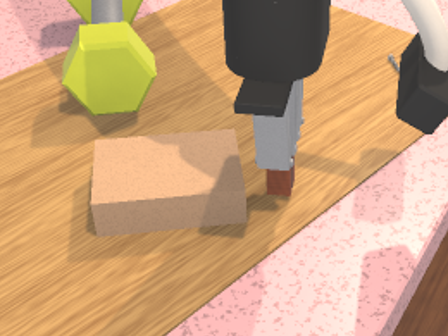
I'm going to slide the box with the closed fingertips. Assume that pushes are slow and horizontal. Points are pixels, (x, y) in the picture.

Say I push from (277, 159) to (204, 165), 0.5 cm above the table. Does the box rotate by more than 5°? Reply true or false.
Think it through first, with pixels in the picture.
In the picture, it goes mostly left.
The center of mass is at (169, 180). Projected to the push's height, it's at (170, 190).
The push's line passes above the center of mass.
Pushing left, above the center of mass, turns it counterclockwise.
Answer: true
